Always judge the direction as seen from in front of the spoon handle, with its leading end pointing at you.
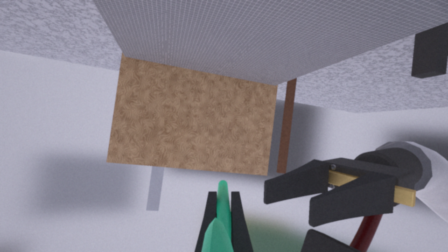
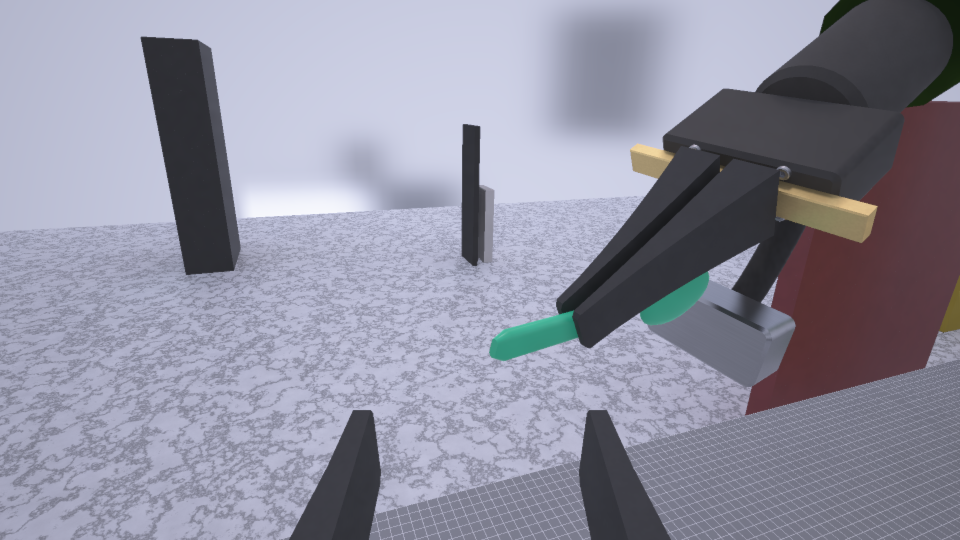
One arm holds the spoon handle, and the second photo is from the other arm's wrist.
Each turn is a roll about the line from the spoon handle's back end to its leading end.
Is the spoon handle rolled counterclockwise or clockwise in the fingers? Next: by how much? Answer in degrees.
7° clockwise
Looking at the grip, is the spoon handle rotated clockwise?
Yes
